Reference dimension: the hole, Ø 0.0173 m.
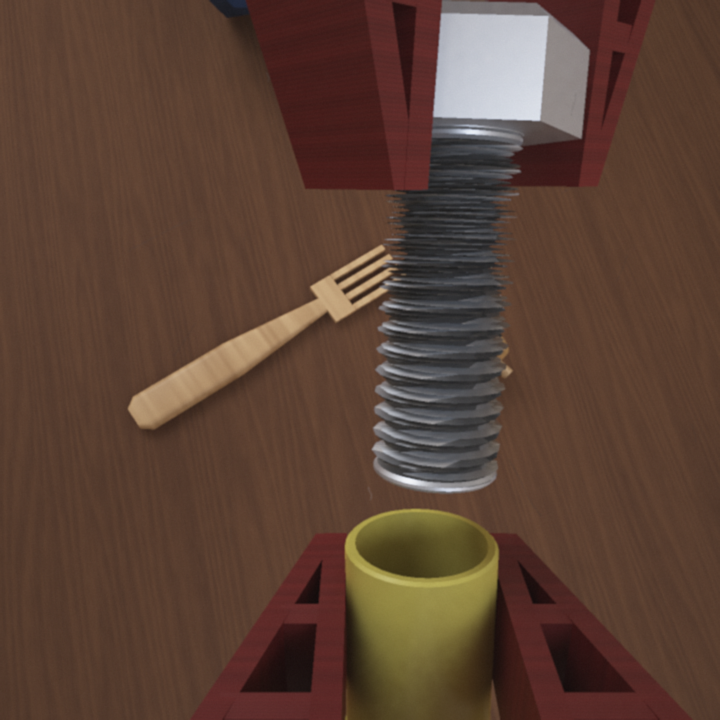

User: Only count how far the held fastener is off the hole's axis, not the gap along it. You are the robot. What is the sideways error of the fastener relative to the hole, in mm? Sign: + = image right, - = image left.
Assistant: +1.4 mm
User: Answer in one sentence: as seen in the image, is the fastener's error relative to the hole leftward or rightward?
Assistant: Its error is rightward.
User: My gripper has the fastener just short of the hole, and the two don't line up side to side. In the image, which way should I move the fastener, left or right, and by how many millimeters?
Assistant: Left, 1.4 mm
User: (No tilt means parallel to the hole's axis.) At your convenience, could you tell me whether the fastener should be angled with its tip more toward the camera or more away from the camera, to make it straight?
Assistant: Away
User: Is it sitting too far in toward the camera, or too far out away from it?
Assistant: Too far in toward the camera
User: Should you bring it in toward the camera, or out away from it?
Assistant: Out away from it
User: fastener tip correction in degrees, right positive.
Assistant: 2.0
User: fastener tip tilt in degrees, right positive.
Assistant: -2.0
